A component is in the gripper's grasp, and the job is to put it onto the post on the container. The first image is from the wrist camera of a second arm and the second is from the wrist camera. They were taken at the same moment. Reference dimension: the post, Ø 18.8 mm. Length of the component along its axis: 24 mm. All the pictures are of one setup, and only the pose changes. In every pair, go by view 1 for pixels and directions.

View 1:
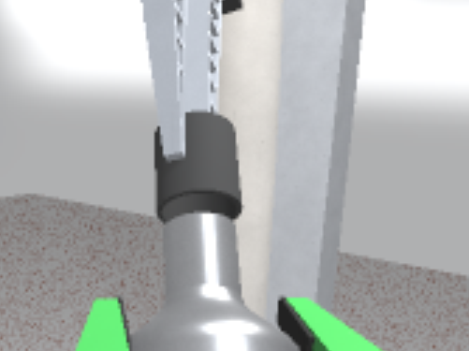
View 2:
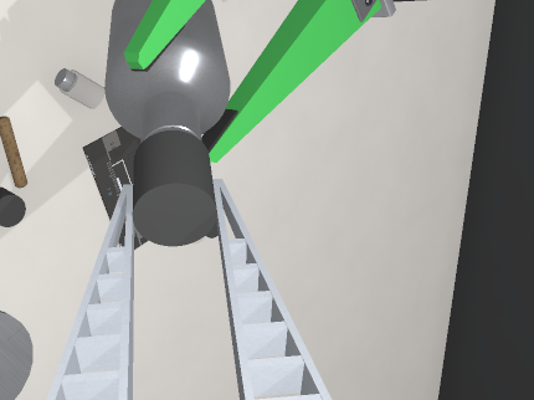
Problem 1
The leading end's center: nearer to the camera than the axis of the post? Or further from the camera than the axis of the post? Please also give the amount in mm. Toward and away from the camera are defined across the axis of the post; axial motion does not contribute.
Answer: 0.1 mm further

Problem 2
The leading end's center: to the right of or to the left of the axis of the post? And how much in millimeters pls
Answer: 0.3 mm right
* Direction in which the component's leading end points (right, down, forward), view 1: [-0.02, 0.88, -0.48]

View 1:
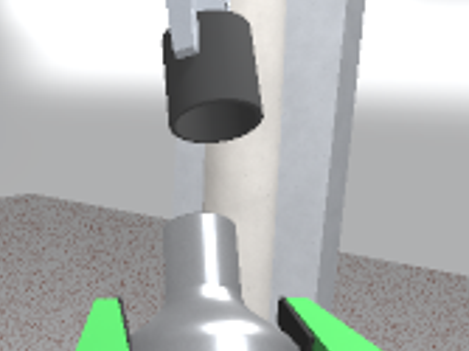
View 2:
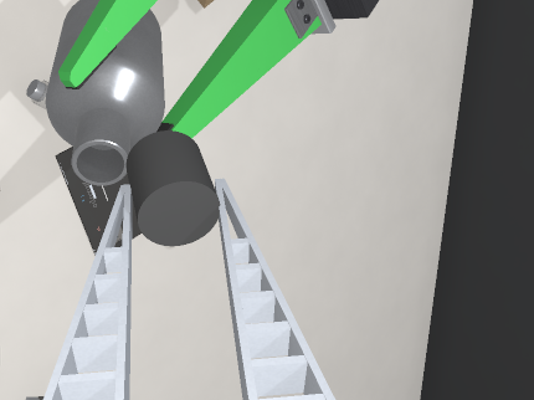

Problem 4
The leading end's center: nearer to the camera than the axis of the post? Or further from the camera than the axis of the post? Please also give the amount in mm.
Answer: 23.0 mm nearer

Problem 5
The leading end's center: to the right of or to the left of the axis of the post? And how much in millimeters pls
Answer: 5.9 mm right
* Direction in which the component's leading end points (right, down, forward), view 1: [0.04, 0.93, -0.36]
